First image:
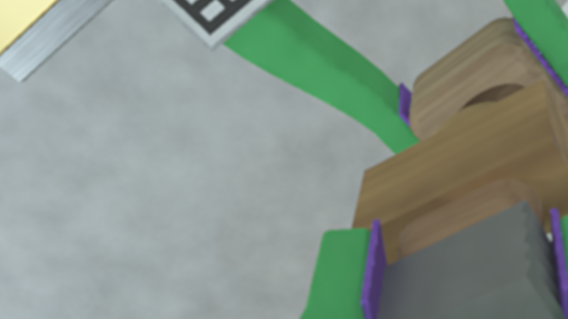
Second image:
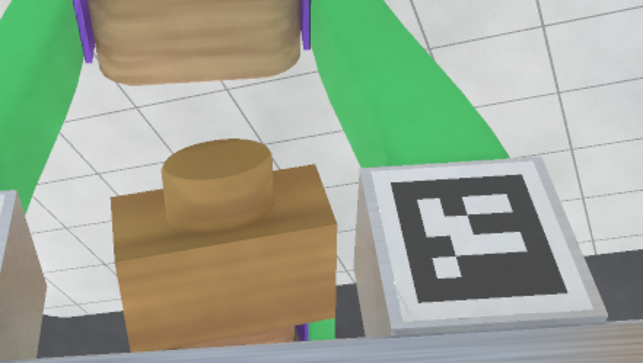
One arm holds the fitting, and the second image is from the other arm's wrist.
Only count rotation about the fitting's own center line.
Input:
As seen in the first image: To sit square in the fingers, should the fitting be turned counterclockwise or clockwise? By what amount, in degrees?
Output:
Clockwise, 25 deg

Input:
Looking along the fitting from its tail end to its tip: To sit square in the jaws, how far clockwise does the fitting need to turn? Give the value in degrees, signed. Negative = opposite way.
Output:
25
